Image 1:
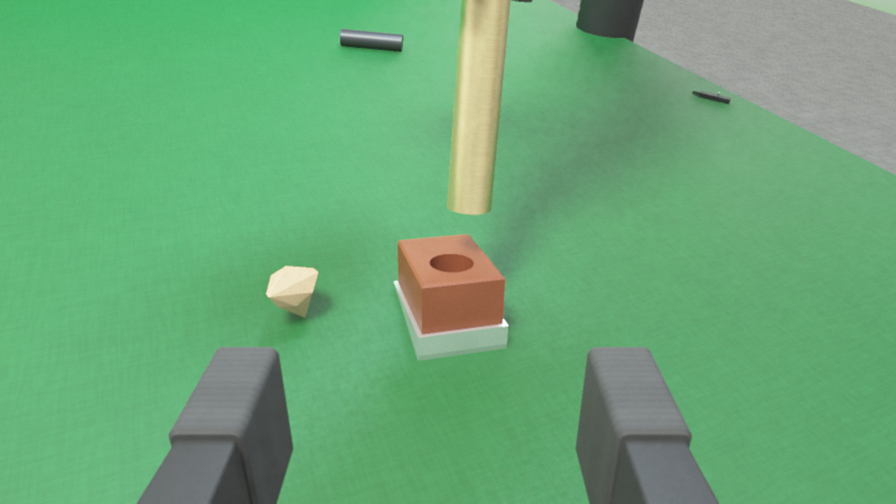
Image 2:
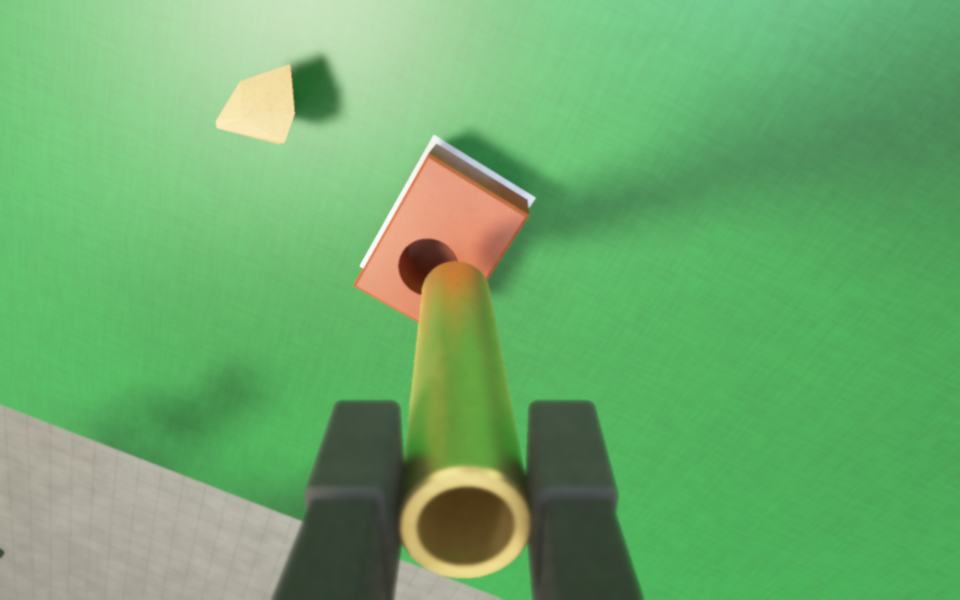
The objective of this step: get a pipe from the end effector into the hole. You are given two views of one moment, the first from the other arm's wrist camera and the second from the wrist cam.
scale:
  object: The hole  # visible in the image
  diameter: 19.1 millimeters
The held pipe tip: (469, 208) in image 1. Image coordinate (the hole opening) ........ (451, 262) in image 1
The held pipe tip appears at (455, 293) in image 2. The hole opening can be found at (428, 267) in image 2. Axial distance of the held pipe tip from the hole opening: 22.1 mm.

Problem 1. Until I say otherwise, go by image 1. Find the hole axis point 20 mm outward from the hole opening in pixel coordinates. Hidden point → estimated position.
(452, 219)
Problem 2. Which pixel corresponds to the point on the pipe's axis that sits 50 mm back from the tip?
(478, 86)
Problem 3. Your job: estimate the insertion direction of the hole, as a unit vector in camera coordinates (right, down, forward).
[-0.02, 0.91, 0.40]
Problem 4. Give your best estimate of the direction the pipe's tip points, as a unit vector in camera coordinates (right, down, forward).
[-0.07, 0.94, 0.33]
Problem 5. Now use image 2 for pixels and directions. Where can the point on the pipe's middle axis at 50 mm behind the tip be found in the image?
(459, 375)
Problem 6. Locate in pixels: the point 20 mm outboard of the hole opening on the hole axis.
(420, 290)
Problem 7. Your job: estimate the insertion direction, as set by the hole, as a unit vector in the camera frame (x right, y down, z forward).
[0.05, -0.37, 0.93]
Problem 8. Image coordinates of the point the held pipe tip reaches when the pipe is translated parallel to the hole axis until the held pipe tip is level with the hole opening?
(461, 268)
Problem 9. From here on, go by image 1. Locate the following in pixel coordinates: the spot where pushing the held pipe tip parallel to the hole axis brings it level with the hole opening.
(467, 255)
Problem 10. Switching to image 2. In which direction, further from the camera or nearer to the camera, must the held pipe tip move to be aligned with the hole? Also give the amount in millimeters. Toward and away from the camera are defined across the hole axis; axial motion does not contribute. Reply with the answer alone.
further, 3 mm
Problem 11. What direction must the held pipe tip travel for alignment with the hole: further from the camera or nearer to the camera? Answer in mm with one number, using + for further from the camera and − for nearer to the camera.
3
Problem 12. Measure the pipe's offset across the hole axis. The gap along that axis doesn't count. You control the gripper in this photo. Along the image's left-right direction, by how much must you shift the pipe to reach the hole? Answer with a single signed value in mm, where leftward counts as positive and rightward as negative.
+10 mm
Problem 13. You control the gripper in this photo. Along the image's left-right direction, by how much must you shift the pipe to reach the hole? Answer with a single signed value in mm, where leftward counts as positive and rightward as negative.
+10 mm
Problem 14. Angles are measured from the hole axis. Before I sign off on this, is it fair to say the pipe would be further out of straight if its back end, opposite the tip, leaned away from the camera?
No
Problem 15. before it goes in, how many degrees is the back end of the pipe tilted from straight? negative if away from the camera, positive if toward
+3°
